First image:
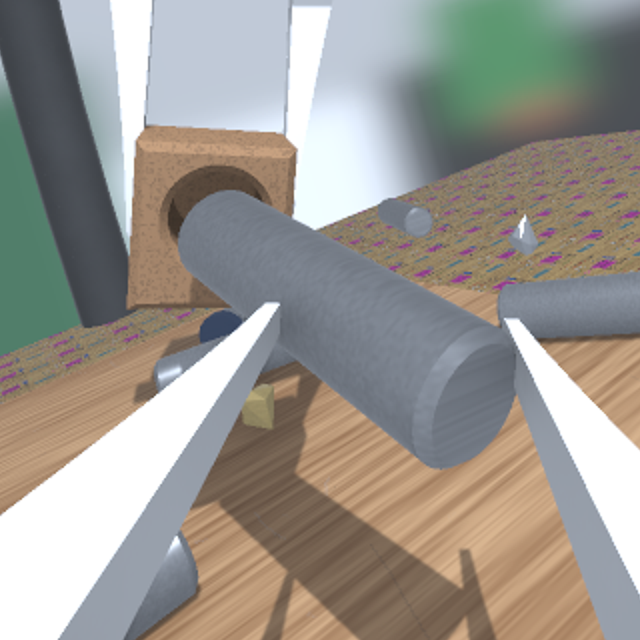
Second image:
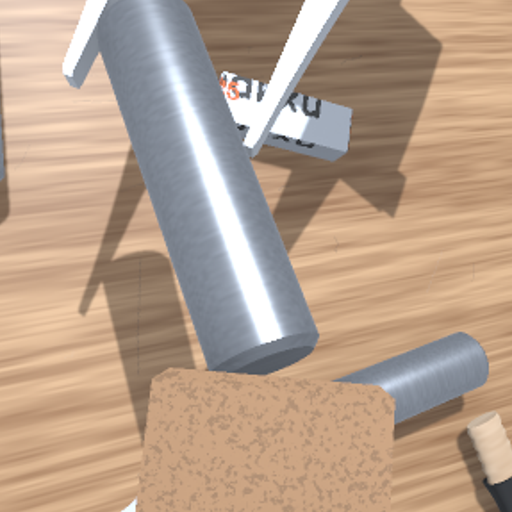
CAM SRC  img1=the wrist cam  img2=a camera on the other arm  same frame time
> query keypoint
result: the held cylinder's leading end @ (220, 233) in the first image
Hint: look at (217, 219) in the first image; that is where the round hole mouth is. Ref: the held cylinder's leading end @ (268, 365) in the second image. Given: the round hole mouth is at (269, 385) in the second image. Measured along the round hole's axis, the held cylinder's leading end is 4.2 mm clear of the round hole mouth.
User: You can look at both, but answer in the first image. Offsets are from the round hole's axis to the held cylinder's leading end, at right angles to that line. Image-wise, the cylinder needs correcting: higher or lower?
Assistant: Higher
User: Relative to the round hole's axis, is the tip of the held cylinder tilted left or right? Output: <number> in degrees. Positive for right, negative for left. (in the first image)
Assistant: -24
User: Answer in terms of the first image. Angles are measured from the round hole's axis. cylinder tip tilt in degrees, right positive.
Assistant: -24
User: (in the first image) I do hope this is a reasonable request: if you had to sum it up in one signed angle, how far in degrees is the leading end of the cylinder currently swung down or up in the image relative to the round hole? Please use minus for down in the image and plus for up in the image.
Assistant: +6°
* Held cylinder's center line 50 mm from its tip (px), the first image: (338, 311)
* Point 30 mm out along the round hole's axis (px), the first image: (221, 253)
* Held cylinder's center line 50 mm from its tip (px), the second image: (191, 155)
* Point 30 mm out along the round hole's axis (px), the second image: (282, 238)
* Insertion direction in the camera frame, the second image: [-0.08, 0.98, -0.20]
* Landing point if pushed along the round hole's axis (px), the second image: (267, 386)
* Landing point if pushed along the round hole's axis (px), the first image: (219, 229)
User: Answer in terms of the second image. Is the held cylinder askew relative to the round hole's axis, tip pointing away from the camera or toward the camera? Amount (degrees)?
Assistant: Toward, 4°
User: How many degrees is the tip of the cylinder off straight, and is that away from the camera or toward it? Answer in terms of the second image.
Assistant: 4°, toward the camera
